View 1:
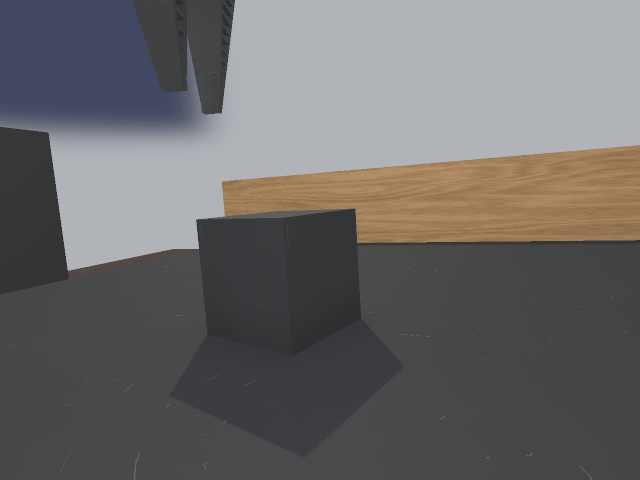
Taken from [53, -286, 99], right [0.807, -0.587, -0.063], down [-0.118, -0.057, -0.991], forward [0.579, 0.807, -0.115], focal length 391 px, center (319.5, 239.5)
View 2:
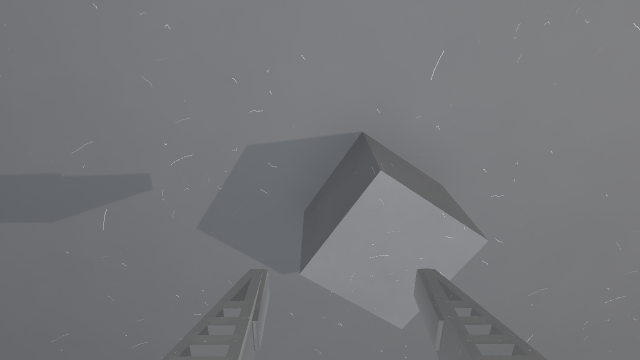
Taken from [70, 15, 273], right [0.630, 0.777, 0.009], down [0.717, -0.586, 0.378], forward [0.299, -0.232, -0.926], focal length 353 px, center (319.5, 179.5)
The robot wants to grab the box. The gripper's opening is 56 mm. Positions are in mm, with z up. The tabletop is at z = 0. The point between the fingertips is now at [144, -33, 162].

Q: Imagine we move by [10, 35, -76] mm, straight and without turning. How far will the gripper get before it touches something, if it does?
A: All the way

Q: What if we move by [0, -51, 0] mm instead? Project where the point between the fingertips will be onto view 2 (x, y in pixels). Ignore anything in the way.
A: [245, 345]

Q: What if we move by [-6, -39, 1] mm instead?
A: [256, 323]
